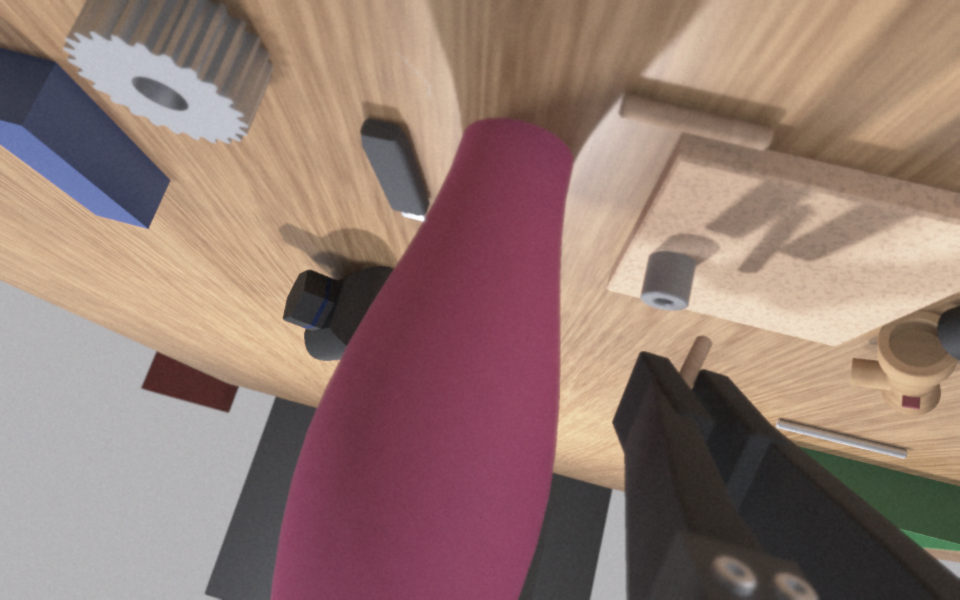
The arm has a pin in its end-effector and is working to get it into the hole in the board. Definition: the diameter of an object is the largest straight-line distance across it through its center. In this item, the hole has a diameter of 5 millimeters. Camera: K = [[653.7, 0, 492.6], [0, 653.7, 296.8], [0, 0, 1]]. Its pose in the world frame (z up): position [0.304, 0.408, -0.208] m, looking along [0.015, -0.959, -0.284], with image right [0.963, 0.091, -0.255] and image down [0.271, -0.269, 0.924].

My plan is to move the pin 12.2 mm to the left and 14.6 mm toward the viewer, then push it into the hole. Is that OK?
No. Tilt the pin's tail end 14° to the right and 14° away from the viewer, pivoting on its tip. Then make that move, and push it straight in.

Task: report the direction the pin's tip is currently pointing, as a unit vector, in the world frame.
[0.30, -0.14, -0.94]

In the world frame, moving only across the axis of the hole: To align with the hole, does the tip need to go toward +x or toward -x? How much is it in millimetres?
16.2 mm -x

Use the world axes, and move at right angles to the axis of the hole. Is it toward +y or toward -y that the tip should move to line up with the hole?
+y

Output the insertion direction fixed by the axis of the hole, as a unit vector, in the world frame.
[0.00, 0.00, -1.00]
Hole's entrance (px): [663, 302]
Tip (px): [705, 339]
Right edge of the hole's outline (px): [673, 304]
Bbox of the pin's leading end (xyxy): [699, 335, 711, 342]
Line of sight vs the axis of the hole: 71°
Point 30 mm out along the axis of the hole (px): [642, 413]
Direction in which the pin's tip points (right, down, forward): [0.52, -0.75, 0.41]
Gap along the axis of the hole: 3.4 mm
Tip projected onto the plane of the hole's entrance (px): [707, 327]
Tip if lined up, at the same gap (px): [661, 314]
